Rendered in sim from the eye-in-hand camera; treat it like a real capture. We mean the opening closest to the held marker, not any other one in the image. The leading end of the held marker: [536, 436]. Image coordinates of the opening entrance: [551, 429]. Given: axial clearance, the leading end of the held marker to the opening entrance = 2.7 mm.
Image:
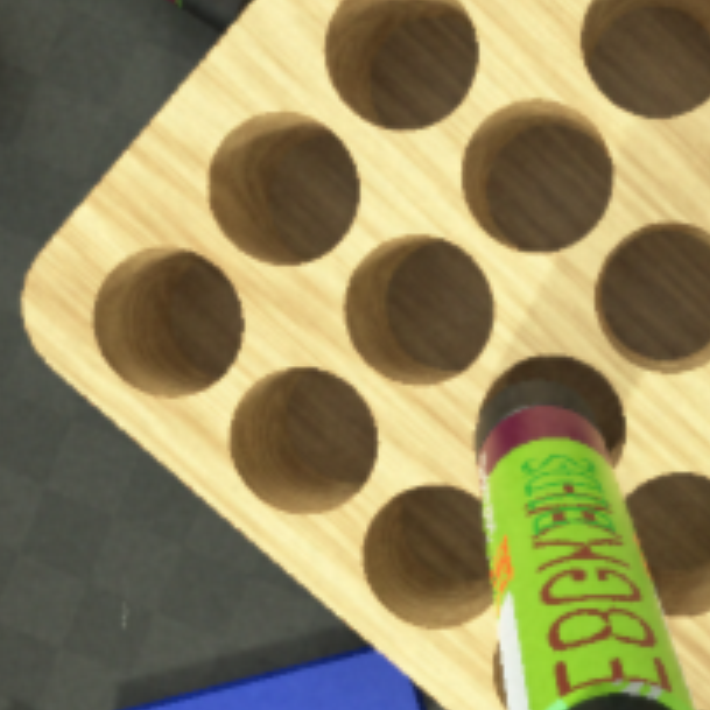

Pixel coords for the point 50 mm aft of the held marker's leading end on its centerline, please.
[572, 587]

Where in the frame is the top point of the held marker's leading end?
[536, 384]

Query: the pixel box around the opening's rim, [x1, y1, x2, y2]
[477, 354, 626, 502]

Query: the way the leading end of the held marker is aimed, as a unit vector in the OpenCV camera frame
[-0.16, -0.39, 0.91]

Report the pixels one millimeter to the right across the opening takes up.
6.6

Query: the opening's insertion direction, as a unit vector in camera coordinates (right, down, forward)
[-0.01, -0.13, 0.99]

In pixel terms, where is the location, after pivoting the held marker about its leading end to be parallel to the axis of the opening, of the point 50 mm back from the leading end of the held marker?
[506, 481]

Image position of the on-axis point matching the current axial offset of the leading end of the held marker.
[550, 431]

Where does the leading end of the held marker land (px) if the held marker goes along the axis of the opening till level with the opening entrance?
[537, 434]

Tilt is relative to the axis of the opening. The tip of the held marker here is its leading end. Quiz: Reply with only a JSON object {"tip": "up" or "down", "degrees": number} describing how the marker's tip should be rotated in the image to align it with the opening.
{"tip": "down", "degrees": 15}

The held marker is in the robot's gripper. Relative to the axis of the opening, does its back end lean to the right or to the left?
Right

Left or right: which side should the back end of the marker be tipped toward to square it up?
Left
